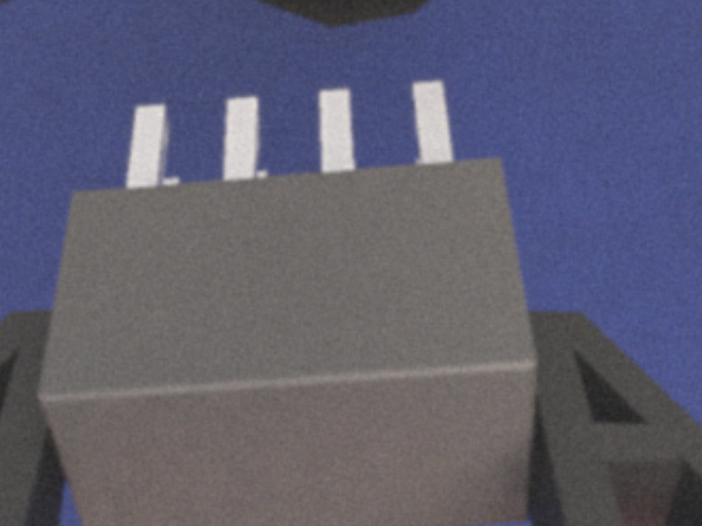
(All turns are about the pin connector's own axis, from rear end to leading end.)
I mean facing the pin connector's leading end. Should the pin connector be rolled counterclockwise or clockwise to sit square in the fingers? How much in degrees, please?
counterclockwise, 6 degrees

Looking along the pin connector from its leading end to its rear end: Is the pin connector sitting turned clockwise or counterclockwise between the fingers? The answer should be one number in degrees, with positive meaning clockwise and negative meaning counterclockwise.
+6
